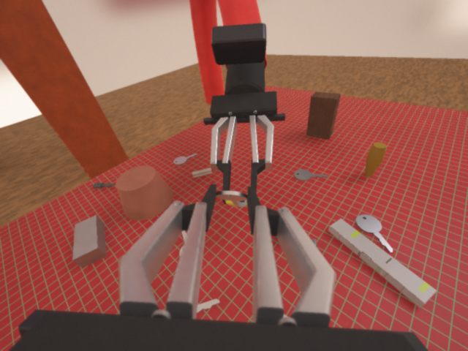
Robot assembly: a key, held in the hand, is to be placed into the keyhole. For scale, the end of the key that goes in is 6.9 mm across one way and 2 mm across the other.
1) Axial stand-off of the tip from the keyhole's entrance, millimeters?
Hard to tell when looking along the axis: probably 0 to 18 mm. A look from the side would help.
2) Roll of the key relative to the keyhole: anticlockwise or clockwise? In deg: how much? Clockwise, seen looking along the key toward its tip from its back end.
Can't tell exactly from this view: somewhere between 16° clockwise and 21° anticlockwise. A closer look or another angle would help.
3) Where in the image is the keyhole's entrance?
[241, 200]
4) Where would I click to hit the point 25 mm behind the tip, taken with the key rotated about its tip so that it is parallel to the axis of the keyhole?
[233, 202]
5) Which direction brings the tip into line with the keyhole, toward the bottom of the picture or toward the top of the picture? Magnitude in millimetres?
3.6 mm up
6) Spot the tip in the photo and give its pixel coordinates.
[237, 204]
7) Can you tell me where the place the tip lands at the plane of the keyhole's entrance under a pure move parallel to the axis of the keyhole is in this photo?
[238, 204]
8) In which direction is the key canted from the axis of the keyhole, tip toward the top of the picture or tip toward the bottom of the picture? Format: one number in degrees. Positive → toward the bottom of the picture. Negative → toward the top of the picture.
6
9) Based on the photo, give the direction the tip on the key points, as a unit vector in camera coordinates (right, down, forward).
[0.17, 0.31, 0.93]
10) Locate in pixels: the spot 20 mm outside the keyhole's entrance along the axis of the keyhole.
[238, 199]
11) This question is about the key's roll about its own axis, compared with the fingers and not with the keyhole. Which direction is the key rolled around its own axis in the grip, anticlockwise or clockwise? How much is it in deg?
Hard to tell from this view: somewhere between 16° clockwise and 20° anticlockwise. I'd look again from closer, or from another side.
